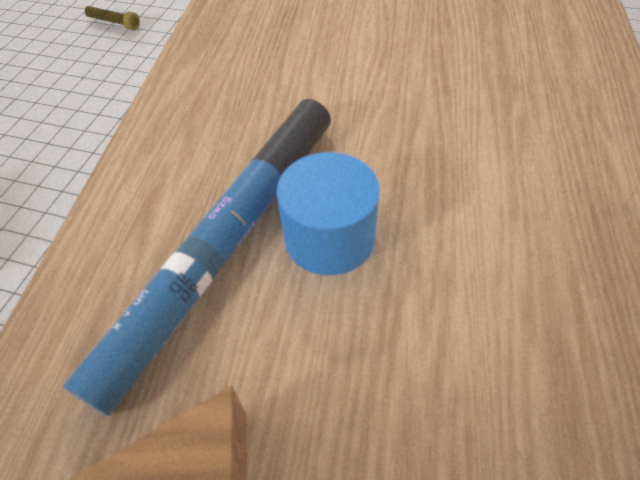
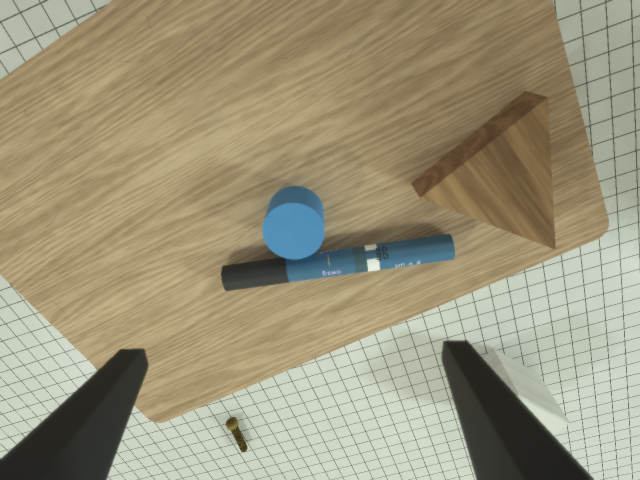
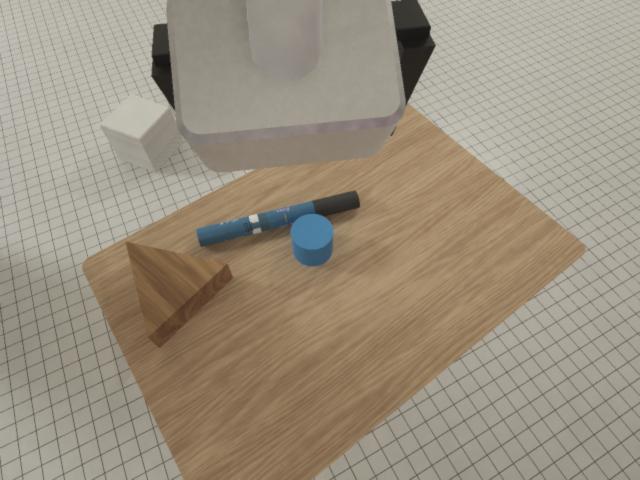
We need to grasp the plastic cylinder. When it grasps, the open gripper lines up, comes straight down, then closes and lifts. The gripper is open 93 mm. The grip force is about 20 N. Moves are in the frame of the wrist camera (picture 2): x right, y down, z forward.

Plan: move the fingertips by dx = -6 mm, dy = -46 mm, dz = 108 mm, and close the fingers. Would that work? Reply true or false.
true

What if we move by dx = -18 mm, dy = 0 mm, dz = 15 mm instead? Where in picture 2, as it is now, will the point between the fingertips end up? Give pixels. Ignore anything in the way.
(246, 341)

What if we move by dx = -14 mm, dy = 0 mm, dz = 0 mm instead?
(249, 352)
